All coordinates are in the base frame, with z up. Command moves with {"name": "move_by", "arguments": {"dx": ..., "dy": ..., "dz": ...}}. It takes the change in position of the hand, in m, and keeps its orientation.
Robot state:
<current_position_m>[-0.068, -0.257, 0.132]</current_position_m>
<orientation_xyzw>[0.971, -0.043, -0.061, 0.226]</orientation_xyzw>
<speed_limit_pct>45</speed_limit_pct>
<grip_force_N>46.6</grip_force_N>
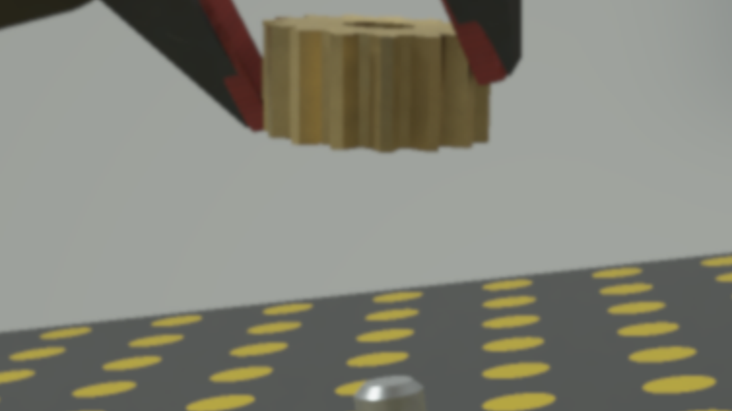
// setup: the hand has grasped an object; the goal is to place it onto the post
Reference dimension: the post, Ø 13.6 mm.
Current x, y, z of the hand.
[-0.068, -0.257, 0.132]
